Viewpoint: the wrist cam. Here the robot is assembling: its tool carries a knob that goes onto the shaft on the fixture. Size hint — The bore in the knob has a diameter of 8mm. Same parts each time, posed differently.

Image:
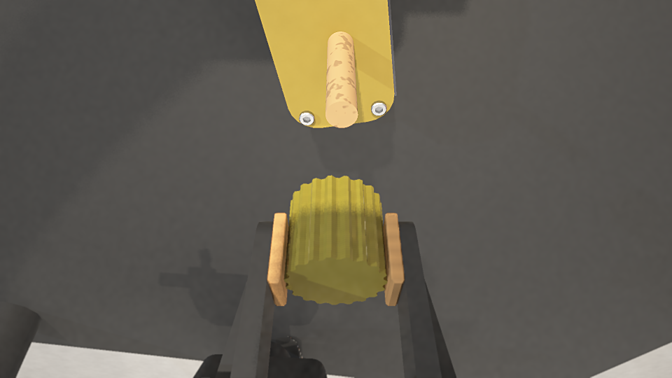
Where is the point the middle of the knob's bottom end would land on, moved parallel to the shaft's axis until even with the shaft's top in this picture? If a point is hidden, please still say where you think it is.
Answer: (335, 135)

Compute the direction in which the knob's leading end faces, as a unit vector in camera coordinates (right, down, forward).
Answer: [0.00, -0.77, 0.63]

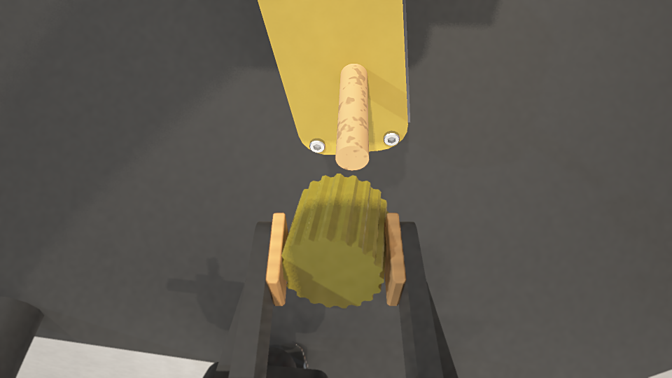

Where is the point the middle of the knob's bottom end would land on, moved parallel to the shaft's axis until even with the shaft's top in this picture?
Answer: (345, 165)

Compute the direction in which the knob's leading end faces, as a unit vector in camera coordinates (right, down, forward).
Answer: [0.14, -0.62, 0.77]

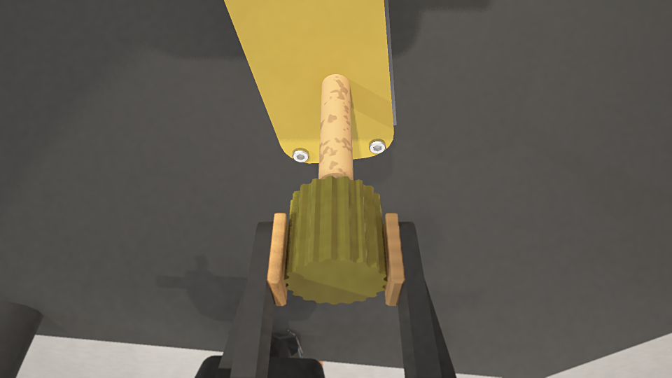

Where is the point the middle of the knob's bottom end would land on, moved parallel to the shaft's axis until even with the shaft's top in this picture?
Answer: (335, 184)

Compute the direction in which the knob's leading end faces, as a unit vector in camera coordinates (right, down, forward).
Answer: [0.00, -0.78, 0.62]

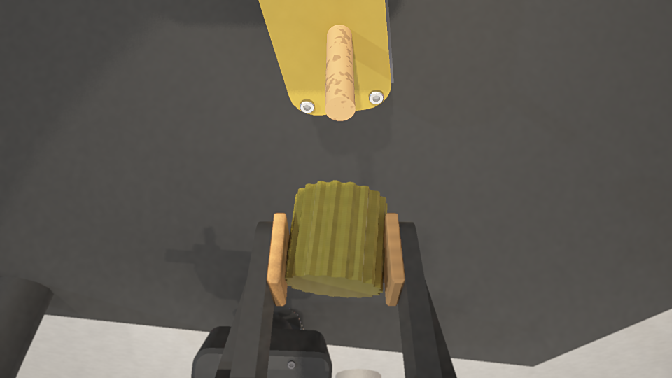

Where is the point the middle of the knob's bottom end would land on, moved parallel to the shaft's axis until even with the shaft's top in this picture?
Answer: (340, 108)

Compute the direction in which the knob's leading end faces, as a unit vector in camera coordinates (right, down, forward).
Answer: [0.10, -0.90, 0.42]

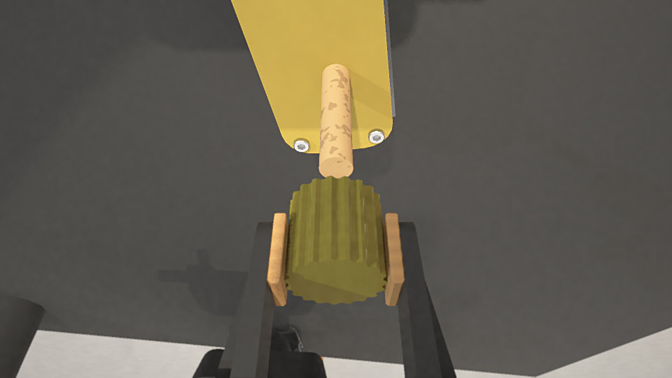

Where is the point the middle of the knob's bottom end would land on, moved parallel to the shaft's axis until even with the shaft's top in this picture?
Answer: (335, 168)

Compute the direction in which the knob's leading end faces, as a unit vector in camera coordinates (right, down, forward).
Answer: [0.00, -0.78, 0.62]

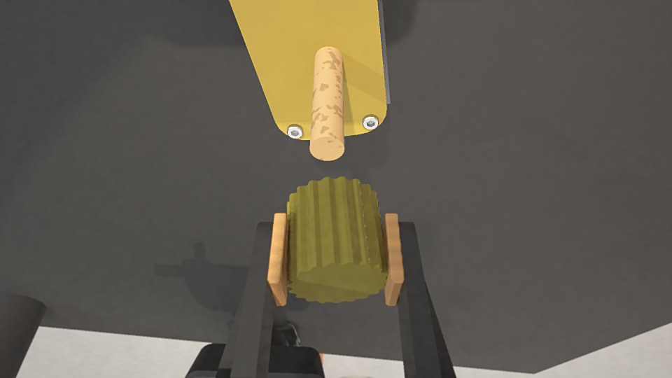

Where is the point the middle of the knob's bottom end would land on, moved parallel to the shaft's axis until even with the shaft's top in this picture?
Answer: (333, 159)

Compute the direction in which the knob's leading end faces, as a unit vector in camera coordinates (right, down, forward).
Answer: [-0.07, -0.81, 0.58]

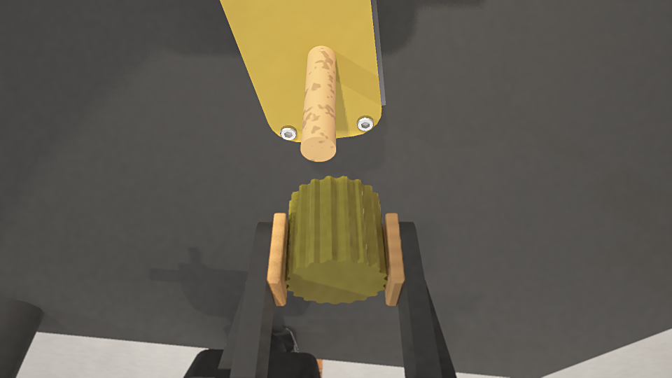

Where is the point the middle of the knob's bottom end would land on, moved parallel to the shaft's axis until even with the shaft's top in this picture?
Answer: (334, 166)

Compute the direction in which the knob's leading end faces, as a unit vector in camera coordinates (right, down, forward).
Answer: [-0.02, -0.79, 0.61]

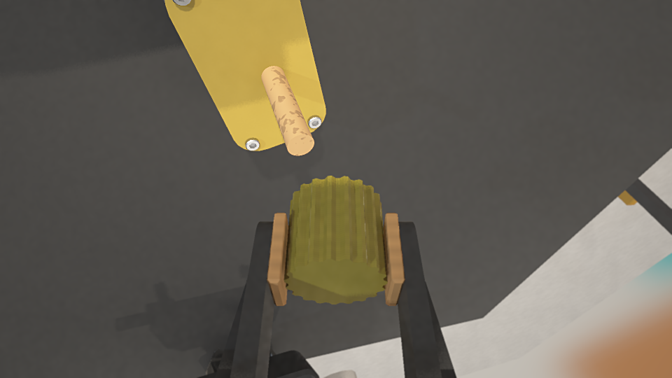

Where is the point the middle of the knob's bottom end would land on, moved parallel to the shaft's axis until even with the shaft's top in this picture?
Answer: (297, 115)

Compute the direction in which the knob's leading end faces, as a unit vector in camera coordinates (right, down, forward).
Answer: [0.00, -0.78, 0.62]
